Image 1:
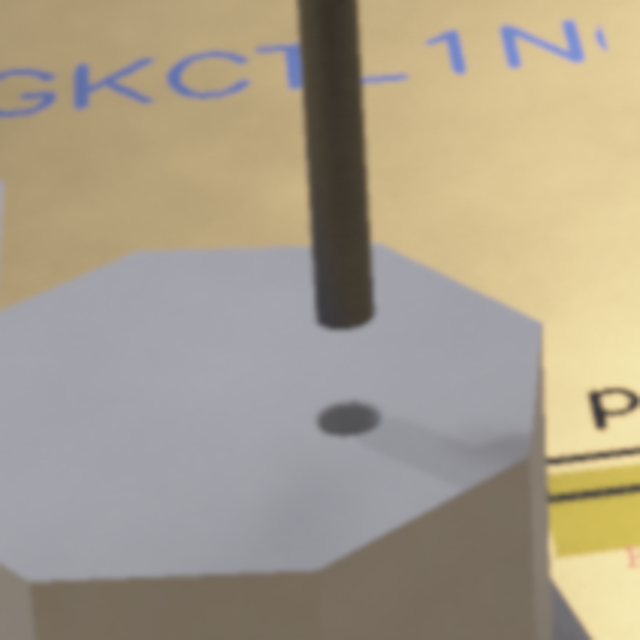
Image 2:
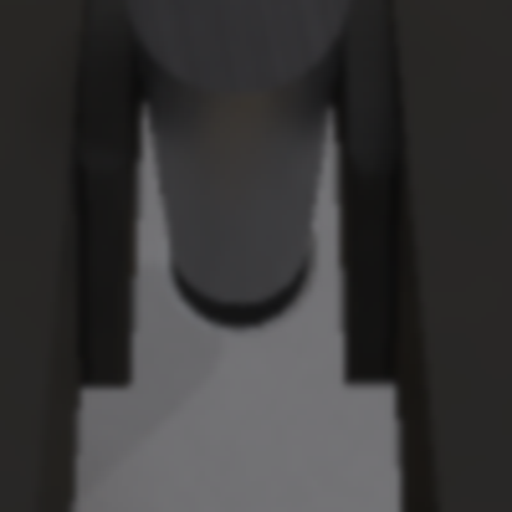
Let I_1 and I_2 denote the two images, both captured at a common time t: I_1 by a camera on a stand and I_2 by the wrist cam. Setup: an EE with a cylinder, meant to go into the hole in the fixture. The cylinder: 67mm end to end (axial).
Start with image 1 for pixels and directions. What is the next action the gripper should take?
It's lined up and straight, so push it straight in.
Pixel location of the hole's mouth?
(349, 418)
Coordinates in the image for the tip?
(345, 315)
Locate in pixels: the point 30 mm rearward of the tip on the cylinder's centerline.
(331, 79)
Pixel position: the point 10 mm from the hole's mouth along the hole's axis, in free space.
(345, 342)
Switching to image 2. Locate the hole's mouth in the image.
(239, 255)
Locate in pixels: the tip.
(239, 229)
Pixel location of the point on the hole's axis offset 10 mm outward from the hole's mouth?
(239, 235)
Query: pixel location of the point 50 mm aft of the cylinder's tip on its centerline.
(238, 67)
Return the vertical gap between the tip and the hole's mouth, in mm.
13.4 mm
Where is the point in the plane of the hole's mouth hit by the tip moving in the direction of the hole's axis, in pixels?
(239, 257)
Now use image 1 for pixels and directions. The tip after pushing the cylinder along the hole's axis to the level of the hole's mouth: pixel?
(350, 418)
